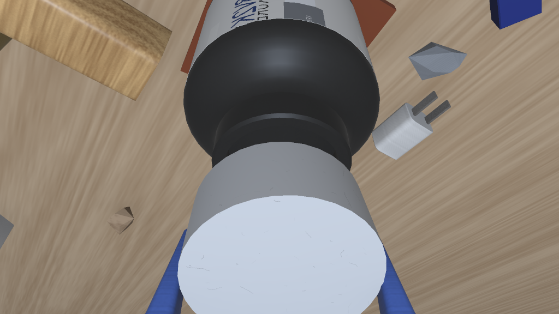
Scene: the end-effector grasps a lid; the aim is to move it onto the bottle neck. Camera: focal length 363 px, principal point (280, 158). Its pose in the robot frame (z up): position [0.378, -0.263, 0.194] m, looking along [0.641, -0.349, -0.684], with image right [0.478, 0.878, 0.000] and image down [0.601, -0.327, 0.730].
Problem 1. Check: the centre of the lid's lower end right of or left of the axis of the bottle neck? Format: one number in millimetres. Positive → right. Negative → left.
-1.1
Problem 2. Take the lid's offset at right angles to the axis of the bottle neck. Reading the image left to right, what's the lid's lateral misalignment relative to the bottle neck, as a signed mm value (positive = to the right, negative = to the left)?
-1.1 mm
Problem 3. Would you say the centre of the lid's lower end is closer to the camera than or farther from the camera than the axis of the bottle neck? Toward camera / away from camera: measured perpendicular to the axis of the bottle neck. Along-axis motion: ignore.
farther
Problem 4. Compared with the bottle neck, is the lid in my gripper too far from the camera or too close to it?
It's too far from the camera.
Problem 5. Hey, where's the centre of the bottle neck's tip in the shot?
(281, 168)
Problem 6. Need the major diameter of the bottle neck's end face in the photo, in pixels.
135 px
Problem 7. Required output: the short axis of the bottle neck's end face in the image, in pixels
90 px
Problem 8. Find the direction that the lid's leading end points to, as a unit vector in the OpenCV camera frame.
[-0.05, -0.50, 0.86]
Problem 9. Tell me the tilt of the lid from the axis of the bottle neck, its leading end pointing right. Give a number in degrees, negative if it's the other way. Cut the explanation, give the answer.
-3
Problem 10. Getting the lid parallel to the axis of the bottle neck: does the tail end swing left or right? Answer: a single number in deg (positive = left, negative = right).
3
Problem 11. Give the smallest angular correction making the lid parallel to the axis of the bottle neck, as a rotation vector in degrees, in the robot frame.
[10, 13, 0]
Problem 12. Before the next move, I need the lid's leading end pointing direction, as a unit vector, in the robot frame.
[0.23, -0.18, -0.96]
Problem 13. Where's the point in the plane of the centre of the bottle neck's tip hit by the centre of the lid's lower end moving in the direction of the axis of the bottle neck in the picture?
(278, 170)
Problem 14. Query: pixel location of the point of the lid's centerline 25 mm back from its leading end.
(282, 270)
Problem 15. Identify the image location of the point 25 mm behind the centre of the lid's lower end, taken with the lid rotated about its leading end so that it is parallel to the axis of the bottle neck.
(278, 284)
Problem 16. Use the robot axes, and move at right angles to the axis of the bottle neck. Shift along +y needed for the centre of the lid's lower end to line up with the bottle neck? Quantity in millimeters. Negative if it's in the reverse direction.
1.5
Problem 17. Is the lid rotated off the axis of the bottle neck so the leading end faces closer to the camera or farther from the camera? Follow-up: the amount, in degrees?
farther, 17°
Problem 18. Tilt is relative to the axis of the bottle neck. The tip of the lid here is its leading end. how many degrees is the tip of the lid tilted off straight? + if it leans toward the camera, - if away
-17°
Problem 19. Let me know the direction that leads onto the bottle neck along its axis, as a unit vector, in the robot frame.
[0.00, 0.00, -1.00]
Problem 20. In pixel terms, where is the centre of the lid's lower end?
(278, 215)
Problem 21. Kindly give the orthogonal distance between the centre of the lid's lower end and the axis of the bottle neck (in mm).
1.6 mm
